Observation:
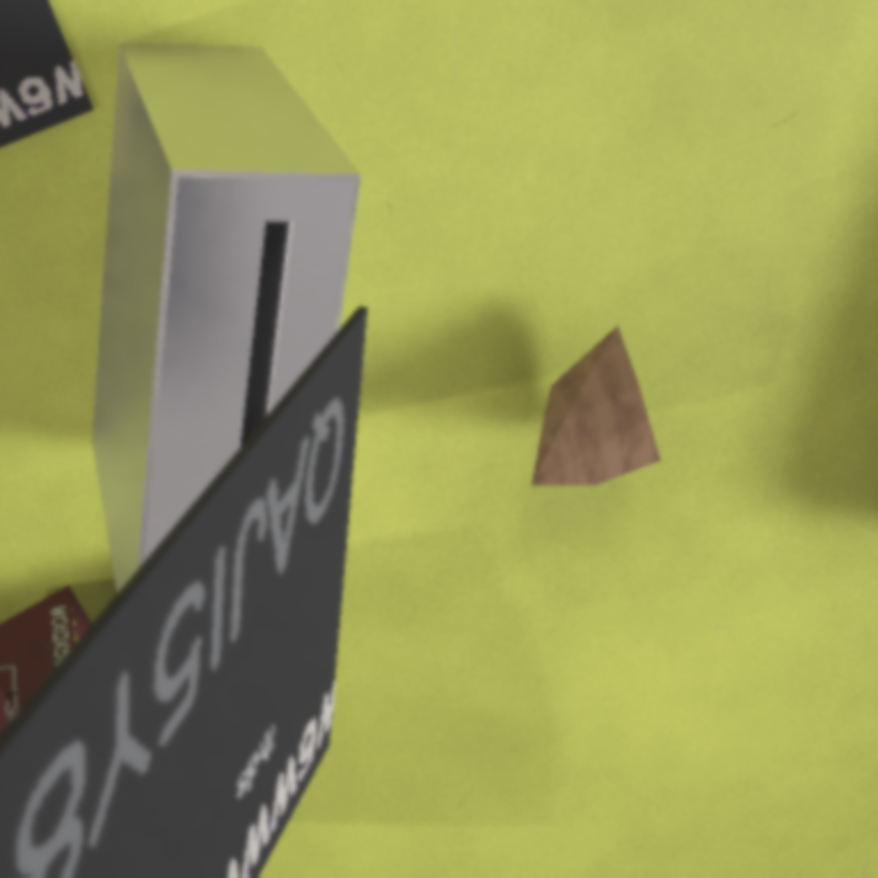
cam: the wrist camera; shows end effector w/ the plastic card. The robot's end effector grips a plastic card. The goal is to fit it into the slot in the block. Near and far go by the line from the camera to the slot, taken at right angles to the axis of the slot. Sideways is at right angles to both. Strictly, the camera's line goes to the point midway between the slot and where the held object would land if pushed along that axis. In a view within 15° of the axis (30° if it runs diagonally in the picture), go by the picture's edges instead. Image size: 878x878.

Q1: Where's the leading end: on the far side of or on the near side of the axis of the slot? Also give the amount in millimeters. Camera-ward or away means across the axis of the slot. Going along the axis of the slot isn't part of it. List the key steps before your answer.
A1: Leading end at (344, 540), slot at (255, 416)
Gap along the axis ≈ 41.3 mm
Pushed straight in, it lands at (261, 352)
Its miss has a component of 57.8 px to the near side
Scale that way ≈ 6.58 px/mm
Offset = 57.8 / 6.58 = 8.8 mm
=> Near side, 8.8 mm
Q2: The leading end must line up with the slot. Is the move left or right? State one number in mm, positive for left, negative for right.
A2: 4.0
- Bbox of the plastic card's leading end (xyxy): [323, 317, 367, 735]
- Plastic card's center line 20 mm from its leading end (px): (270, 653)
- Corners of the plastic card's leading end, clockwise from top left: (358, 317), (367, 319), (331, 735), (323, 732)
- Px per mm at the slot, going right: 7.5
